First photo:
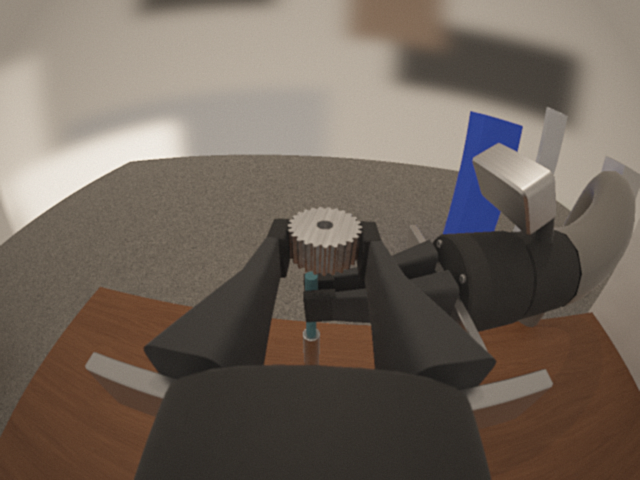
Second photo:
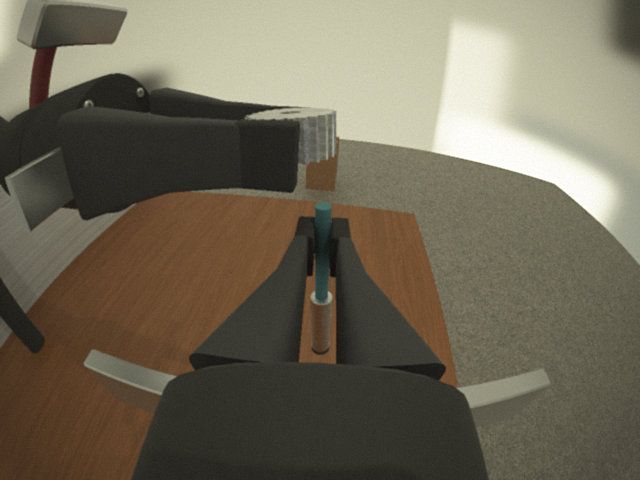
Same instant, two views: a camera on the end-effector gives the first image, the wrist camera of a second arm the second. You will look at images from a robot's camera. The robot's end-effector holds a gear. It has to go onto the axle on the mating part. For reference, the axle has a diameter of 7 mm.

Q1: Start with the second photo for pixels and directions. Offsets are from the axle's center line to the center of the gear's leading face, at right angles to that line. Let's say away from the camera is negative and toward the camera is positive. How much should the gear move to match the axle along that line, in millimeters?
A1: -4.9 mm

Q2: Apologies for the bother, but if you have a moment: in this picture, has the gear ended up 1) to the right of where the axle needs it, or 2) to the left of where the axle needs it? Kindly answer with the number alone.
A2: 2

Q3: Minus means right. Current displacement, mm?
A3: 11.6 mm

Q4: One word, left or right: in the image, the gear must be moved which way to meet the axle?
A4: right

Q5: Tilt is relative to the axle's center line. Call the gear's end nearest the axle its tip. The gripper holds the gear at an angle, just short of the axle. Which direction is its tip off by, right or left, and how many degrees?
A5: Right, 2 degrees

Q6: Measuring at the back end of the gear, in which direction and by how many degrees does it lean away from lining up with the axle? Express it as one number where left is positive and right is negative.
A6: +2°

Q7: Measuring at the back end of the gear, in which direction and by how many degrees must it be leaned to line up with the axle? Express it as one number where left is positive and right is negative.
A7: -2°
